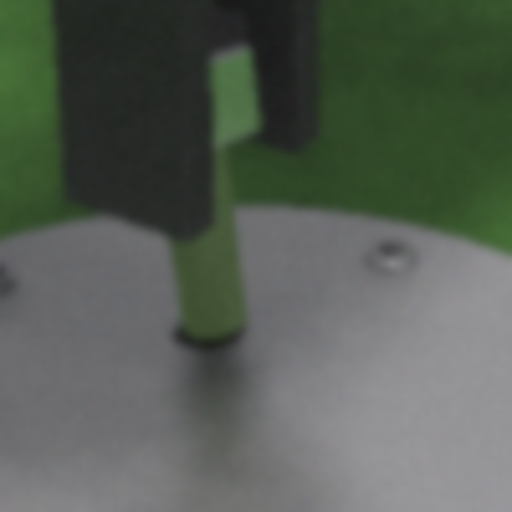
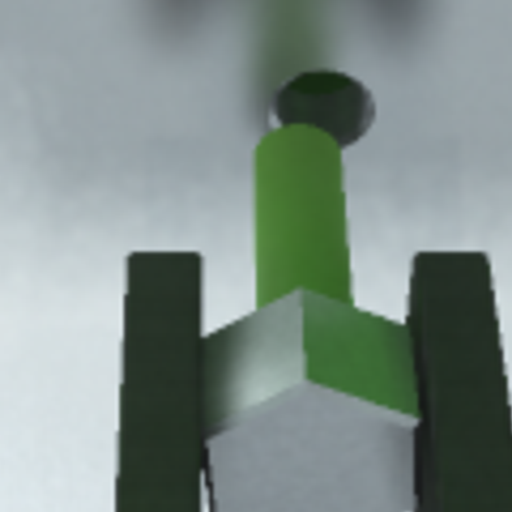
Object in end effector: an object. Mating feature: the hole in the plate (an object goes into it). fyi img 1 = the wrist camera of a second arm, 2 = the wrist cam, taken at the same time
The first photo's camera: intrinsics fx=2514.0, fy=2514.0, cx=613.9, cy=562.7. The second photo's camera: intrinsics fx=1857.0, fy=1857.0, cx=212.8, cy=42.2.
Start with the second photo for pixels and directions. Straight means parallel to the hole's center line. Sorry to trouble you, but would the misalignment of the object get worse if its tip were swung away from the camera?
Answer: Yes
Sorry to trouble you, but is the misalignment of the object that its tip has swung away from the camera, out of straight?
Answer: Yes
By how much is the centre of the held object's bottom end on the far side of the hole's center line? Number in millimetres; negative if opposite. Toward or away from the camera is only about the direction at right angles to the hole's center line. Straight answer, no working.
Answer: 2.2
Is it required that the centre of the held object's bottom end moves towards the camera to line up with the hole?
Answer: yes
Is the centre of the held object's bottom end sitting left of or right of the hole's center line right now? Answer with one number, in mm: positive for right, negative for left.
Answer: -2.0
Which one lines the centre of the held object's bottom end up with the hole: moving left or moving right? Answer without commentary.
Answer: right
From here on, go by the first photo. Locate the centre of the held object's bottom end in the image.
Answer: (214,319)
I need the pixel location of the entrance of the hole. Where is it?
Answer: (207,327)
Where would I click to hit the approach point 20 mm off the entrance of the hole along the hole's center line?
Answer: (193,156)
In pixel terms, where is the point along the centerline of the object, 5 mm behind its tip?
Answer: (208,277)
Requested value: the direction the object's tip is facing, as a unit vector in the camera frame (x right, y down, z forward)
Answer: [0.02, 0.79, 0.61]
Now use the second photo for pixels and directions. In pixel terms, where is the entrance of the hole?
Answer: (321,111)
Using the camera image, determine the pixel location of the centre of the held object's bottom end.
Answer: (297,159)
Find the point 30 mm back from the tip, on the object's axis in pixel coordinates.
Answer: (312,459)
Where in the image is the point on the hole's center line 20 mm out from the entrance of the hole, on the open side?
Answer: (334,303)
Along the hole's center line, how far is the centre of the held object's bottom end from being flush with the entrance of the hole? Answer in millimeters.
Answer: 2.8 mm
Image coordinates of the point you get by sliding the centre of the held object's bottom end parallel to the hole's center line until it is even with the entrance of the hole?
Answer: (296,134)
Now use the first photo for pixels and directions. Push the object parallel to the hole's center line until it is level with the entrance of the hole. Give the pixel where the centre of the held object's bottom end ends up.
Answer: (216,342)
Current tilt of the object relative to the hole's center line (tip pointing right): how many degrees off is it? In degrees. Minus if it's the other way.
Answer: 3
